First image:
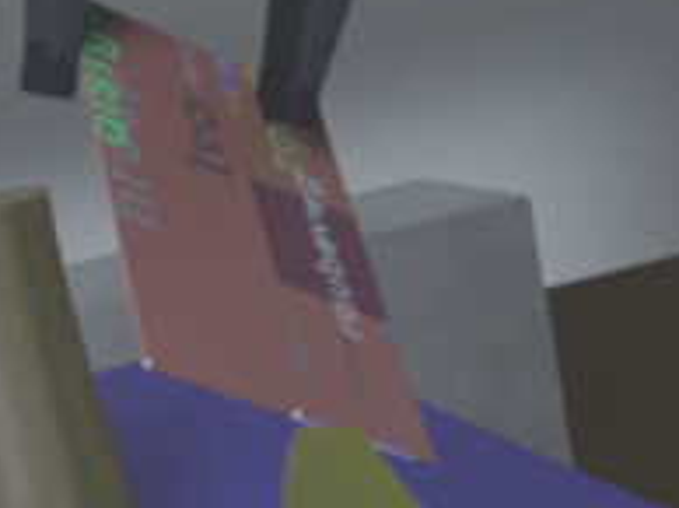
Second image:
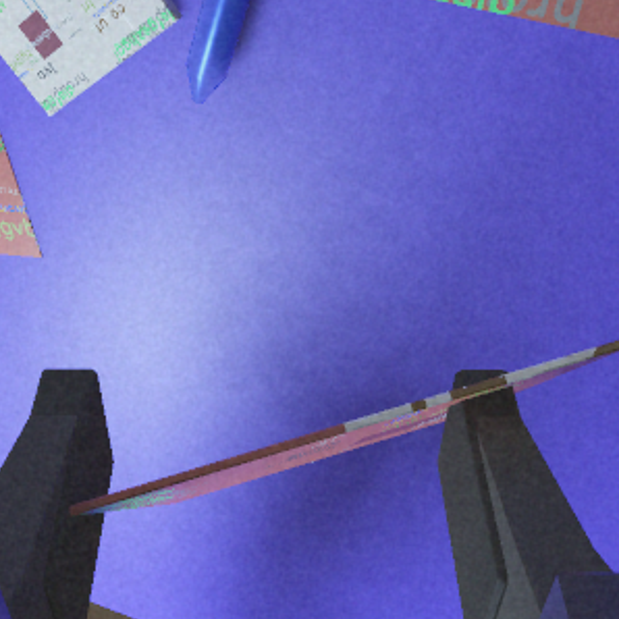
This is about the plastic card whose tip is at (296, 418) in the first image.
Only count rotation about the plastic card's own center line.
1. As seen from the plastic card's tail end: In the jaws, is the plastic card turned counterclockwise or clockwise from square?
counterclockwise

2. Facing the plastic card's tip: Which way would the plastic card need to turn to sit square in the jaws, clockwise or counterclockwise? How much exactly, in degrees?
17° counterclockwise

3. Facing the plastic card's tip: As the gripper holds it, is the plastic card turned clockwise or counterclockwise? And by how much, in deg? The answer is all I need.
17° clockwise
